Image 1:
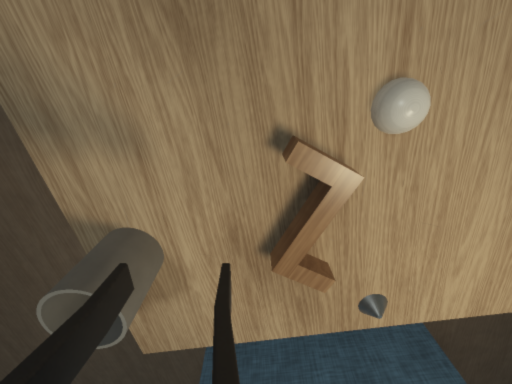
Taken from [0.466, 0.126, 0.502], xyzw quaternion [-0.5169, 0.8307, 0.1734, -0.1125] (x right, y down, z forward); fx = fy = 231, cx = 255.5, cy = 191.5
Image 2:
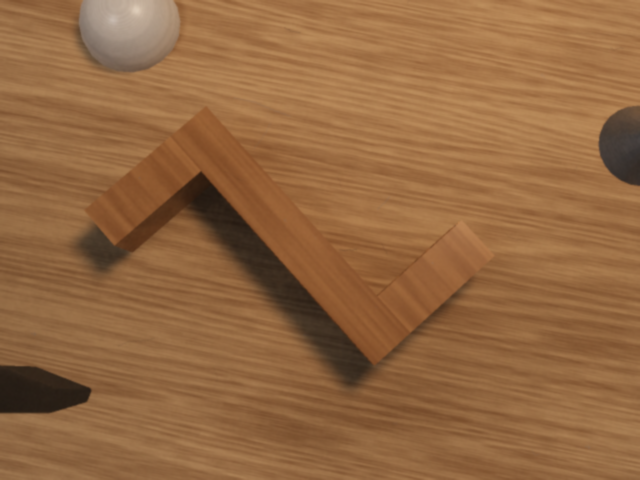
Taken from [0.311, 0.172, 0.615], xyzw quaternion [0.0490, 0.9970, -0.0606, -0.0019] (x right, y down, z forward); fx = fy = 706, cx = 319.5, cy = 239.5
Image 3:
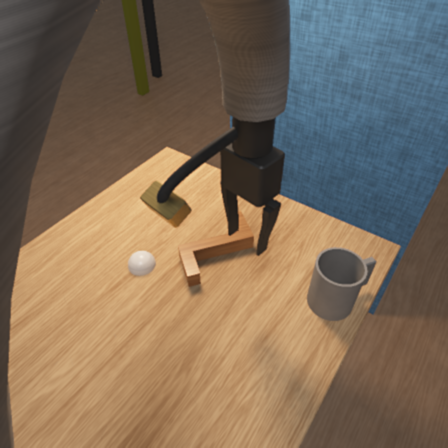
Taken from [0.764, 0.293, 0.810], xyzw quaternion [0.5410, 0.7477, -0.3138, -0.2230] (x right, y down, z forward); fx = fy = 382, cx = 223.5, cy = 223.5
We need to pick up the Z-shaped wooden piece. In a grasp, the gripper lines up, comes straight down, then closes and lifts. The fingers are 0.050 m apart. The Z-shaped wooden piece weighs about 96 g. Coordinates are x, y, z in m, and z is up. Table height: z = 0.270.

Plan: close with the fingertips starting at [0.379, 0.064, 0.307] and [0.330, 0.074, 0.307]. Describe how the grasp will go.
The fingers miss it, and close on air.
